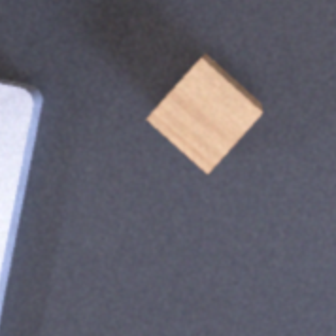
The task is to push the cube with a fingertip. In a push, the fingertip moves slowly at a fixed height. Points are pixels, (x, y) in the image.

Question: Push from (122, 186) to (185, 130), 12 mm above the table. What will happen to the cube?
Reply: It slides along with almost no turn.
